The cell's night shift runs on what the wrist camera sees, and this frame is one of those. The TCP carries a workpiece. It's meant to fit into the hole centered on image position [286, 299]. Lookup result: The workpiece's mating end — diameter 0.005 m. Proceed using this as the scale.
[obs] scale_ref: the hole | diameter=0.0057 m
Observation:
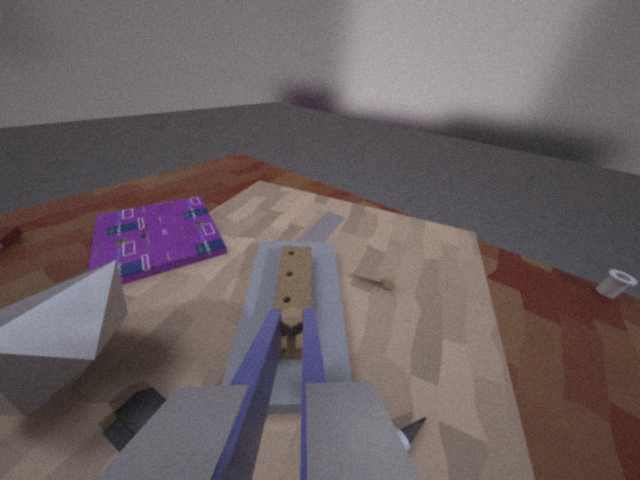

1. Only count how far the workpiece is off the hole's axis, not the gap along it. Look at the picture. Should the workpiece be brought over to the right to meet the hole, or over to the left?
left

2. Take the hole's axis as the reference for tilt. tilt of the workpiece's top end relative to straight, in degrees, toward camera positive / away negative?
-4°

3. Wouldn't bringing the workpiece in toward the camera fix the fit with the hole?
No

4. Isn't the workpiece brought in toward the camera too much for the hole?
Yes

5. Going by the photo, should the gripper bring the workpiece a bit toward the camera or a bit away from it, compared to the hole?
A bit away from the camera, 42 mm.
